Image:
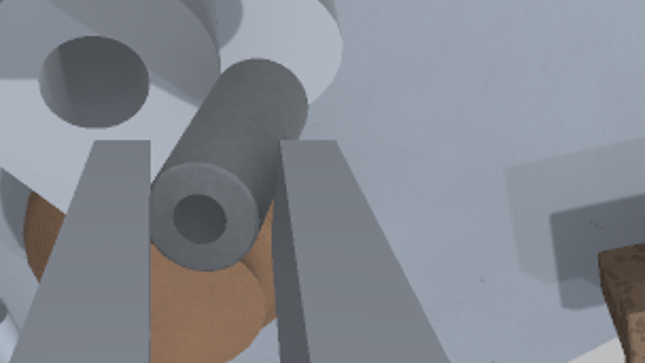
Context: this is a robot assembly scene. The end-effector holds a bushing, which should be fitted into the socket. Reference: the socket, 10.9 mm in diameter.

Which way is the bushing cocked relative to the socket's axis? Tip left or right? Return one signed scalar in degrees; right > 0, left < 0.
14

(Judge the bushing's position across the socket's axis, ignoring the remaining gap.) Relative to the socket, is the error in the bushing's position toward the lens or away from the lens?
Away from the lens

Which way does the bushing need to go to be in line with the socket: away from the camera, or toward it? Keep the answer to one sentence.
It needs to go toward the camera.

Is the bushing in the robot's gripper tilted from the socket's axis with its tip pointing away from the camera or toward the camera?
away

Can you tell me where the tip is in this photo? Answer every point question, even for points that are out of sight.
[259, 105]

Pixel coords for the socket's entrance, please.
[94, 83]

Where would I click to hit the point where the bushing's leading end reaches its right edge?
[308, 108]

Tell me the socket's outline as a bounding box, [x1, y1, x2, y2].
[38, 36, 149, 128]

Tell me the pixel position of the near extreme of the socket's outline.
[91, 36]

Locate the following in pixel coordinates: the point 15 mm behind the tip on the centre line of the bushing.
[228, 164]

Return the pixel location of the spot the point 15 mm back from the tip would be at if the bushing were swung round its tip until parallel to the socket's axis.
[268, 203]

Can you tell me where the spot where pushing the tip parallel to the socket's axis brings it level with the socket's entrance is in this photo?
[257, 88]
